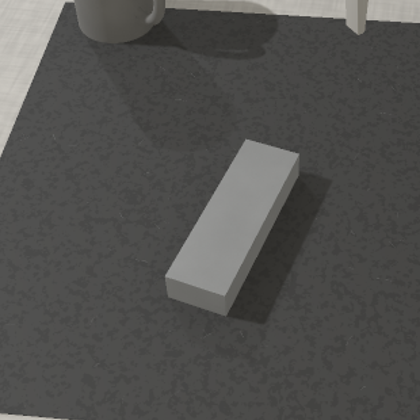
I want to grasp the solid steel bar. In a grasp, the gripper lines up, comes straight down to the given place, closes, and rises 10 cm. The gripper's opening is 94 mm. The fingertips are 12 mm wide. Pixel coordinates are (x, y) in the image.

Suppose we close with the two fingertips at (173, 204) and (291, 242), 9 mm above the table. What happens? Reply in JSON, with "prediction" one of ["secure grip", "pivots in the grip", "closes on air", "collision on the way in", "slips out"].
{"prediction": "secure grip"}
